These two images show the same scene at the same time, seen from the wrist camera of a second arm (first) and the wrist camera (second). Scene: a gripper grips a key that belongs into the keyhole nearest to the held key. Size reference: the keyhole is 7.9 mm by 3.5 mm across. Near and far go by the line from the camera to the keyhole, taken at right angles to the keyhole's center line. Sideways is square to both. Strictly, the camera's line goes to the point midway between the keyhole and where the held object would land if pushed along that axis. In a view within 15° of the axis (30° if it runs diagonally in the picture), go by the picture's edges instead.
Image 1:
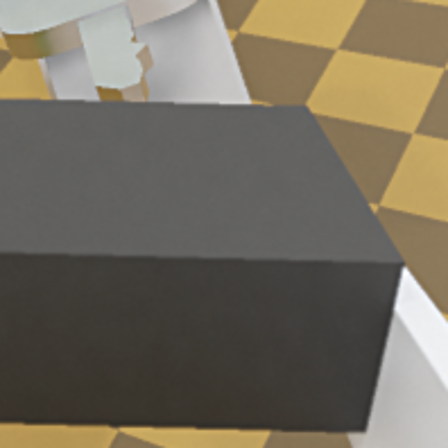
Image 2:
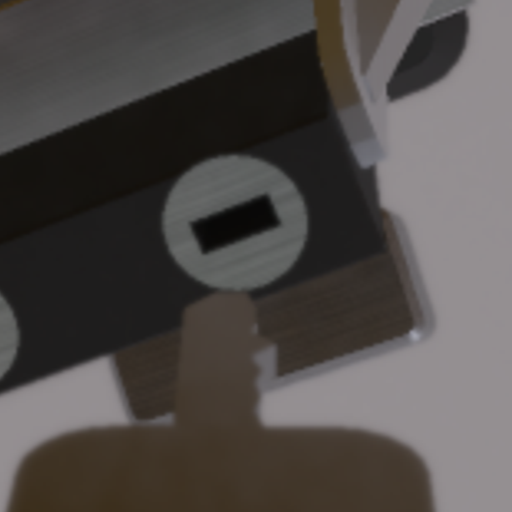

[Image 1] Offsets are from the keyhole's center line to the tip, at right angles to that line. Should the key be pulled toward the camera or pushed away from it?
pulled

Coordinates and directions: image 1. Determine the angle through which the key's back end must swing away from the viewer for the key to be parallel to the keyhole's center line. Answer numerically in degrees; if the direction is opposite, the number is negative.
0

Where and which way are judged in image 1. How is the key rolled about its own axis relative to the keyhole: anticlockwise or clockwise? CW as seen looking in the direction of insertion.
clockwise
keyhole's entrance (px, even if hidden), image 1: (158, 182)
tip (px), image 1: (133, 96)
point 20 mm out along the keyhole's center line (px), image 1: (128, 91)
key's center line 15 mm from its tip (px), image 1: (115, 45)
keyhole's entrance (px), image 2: (235, 223)
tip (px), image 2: (232, 307)
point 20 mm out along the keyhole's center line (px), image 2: (230, 317)
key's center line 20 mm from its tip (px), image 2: (226, 430)
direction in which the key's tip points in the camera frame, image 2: [0.01, -0.50, 0.86]
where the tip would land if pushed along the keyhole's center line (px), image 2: (238, 183)
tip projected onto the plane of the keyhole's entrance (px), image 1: (174, 217)
